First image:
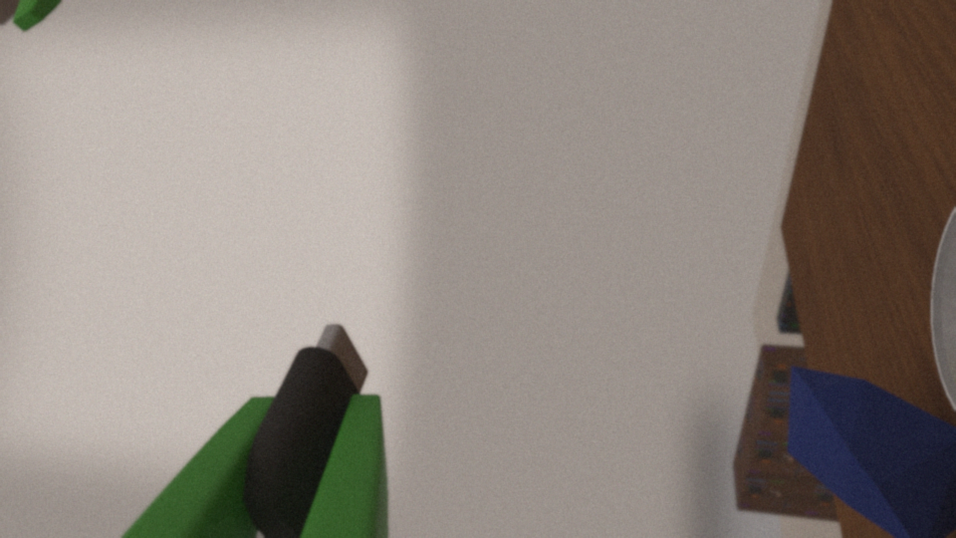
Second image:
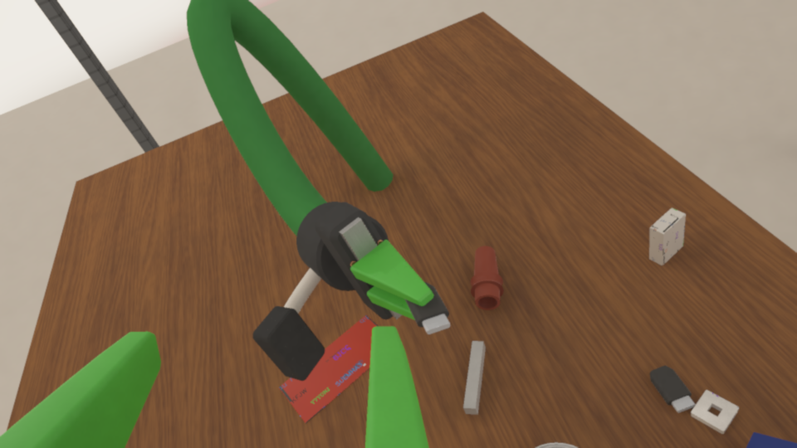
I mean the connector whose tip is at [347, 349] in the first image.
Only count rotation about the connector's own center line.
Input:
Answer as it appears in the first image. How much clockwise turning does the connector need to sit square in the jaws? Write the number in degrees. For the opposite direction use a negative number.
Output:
16
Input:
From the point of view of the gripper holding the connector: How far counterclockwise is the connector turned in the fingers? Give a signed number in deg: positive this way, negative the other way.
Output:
16
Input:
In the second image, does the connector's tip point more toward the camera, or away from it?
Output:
toward
